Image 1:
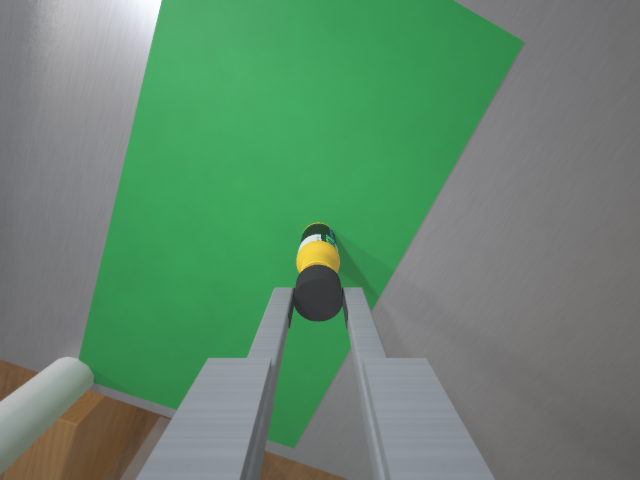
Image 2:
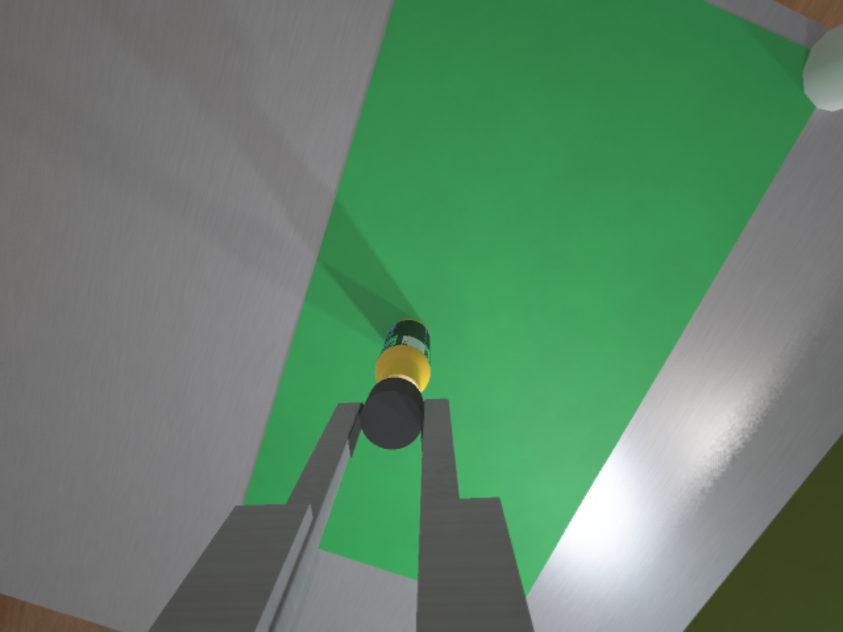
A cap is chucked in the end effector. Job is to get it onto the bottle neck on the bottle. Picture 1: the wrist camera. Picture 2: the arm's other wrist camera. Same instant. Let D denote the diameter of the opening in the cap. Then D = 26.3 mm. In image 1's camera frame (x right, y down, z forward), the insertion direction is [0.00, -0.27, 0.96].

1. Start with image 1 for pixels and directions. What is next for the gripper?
Swing the cap's back end 4 degrees toward the camera, pivoting on its leading end. Then push it straight on.
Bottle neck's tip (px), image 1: (317, 278)
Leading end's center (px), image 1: (318, 284)
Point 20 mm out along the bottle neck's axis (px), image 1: (317, 291)
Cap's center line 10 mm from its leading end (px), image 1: (318, 292)
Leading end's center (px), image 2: (395, 403)
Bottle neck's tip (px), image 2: (398, 394)
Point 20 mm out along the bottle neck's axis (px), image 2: (394, 413)
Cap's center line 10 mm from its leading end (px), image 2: (393, 412)
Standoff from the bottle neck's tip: 10 mm
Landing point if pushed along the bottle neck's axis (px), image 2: (397, 394)
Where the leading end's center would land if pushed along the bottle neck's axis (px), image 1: (318, 278)
